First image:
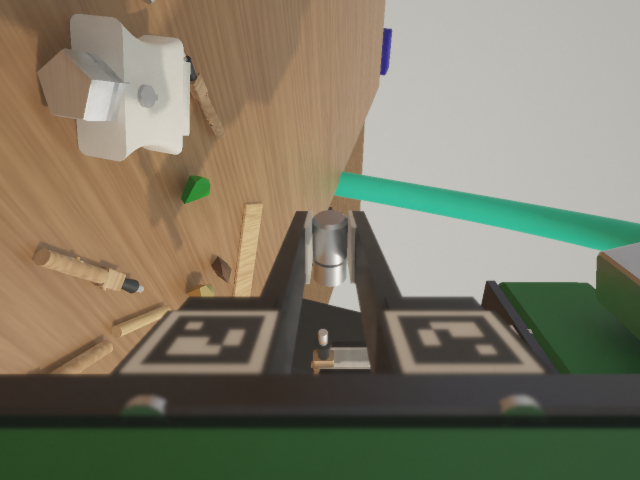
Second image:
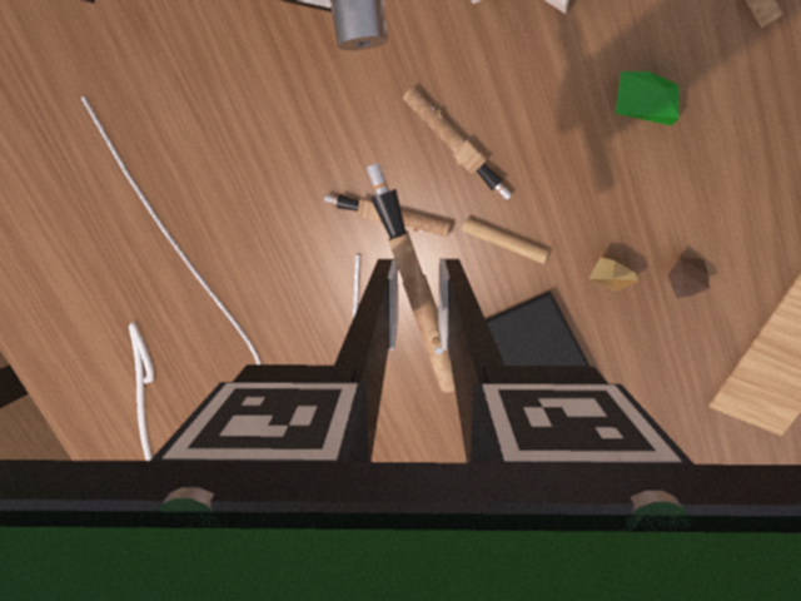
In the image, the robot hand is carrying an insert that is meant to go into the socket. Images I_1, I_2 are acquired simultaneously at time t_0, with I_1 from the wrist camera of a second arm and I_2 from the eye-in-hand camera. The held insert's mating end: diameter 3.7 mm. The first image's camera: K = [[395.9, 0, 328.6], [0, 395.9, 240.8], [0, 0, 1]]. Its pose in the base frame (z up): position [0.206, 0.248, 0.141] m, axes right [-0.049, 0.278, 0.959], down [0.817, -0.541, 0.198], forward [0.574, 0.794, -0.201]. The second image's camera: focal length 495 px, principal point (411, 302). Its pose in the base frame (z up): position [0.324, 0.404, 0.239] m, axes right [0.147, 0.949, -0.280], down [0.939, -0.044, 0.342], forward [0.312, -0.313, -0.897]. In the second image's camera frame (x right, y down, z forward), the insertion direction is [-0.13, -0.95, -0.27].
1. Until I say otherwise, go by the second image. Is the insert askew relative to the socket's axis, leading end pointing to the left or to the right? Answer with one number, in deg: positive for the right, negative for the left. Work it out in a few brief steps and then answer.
Leading end at (372, 165)
50 mm back along its center line: (434, 336)
If it were straight, that would be at (399, 344)
The difference has a component of 35.8 px to the right
At about 3.49 px/mm, that's 35.8 / 3.49 = 10.3 mm
Its tail end leans asin(10.3 / 50) = 12° that way, so its leading end points to the left
=> -12

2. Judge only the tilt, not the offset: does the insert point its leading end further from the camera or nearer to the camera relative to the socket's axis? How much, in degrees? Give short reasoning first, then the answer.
If it were straight, the insert would be seen about 90° from end-on
It's seen about 88° from end-on
Its tail end leans 90 - 88 = 2° nearer to the camera, so its leading end points further from the camera
=> further, 2°

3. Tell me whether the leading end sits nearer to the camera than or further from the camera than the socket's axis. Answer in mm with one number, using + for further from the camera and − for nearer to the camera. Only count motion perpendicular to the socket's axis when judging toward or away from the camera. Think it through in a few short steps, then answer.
The second image: leading end at (372, 165), socket at (362, 43)
The first image: leading end at (322, 332), socket at (329, 275)
Let g be the gap along the axis, d the offset away from the second image's camera, and s the offset to the right in the second image
s ≈ -1.9 mm
In the second image it looks 28.0 mm out along the axis: 0.98 g + 0.22 d = 28.0
In the first image it looks -2.8 mm across the axis (right is positive): -1.0 d - 0.08 s = -2.8
Solving: g = 27.9 mm, d = 3.0 mm
=> 3.0

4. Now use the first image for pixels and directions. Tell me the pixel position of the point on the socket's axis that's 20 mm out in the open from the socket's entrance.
(329, 314)

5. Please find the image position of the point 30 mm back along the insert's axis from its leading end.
(323, 366)

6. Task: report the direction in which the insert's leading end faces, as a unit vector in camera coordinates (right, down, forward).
[0.00, -0.69, -0.72]

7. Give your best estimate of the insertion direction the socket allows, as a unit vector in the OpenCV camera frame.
[0.00, -0.83, -0.56]

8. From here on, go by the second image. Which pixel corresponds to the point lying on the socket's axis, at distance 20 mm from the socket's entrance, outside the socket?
(375, 131)

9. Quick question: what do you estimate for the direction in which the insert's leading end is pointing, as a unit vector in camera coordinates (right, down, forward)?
[-0.33, -0.91, -0.25]

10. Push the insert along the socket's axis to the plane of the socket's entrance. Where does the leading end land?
(355, 47)

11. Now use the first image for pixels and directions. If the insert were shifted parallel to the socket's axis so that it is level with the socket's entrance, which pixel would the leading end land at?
(322, 279)
